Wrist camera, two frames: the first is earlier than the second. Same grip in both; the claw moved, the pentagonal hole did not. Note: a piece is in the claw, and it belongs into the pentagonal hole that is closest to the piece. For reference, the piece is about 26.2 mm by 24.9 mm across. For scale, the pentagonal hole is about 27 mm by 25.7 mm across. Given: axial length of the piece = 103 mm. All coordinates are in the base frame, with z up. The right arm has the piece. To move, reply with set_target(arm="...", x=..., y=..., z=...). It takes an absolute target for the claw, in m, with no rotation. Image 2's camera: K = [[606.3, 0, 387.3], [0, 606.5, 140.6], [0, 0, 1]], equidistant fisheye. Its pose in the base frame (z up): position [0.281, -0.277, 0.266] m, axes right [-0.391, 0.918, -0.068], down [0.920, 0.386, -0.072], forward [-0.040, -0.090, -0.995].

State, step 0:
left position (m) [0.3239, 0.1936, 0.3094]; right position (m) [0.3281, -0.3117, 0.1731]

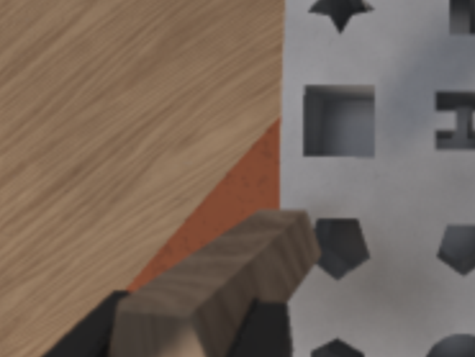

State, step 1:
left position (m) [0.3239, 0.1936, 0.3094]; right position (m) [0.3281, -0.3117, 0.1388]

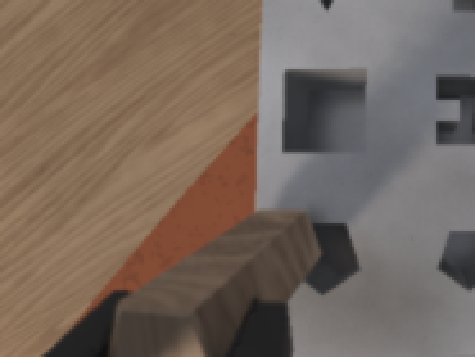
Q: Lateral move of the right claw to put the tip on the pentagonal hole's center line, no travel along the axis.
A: set_target(arm="right", x=0.3285, y=-0.2979, z=0.1388)
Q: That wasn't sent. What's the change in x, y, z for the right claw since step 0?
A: [0.0000, 0.0000, -0.0343]
